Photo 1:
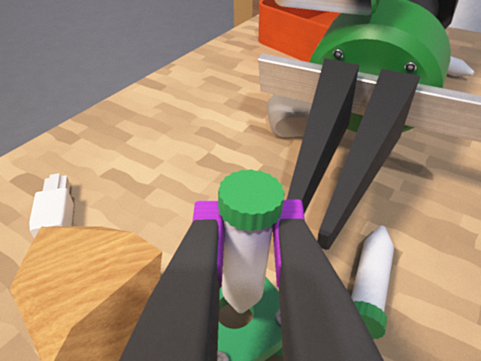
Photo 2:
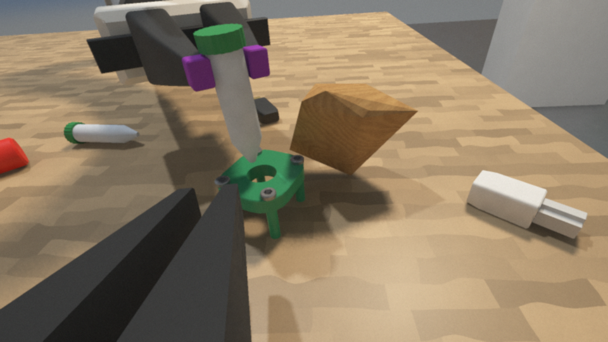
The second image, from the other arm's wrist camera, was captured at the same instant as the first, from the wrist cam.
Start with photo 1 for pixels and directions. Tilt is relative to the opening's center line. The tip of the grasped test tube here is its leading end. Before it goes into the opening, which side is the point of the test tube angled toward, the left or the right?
It's angled toward the left.
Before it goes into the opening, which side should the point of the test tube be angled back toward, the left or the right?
It should be angled back toward the right.
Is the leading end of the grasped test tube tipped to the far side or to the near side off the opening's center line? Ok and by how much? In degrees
1° to the near side
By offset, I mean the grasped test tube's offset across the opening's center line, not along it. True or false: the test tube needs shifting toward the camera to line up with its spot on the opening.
False
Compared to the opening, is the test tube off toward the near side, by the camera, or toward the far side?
Toward the near side, 3.1 mm.
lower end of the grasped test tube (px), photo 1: (240, 308)
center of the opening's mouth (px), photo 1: (234, 310)
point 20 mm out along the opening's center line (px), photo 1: (233, 279)
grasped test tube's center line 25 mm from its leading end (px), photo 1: (244, 265)
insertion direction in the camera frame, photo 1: [0.01, 0.75, 0.67]
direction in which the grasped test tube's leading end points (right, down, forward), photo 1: [-0.05, 0.76, 0.65]
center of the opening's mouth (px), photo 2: (261, 173)
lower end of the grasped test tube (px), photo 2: (252, 160)
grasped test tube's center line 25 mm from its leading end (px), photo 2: (239, 111)
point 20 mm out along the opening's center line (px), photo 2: (254, 136)
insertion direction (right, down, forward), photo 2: [0.06, 0.81, 0.58]
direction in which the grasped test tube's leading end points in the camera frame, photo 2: [0.10, 0.78, 0.61]
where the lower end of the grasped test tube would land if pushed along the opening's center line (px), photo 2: (254, 171)
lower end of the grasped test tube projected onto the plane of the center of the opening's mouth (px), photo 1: (240, 318)
